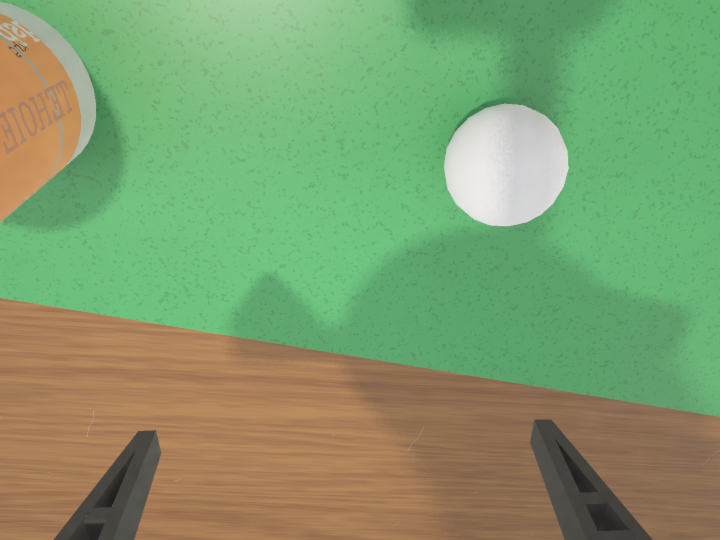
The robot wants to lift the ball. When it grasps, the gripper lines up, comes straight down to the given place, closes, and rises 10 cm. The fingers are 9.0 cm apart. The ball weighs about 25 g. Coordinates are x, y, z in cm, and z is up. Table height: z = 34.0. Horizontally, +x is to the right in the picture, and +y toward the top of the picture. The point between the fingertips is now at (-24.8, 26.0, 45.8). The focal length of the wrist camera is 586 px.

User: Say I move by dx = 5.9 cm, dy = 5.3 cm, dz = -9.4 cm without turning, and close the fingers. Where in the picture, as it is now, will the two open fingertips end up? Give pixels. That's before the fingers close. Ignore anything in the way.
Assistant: (383, 112) and (648, 109)

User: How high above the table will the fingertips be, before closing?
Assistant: 2.4 cm

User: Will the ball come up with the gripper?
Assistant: No
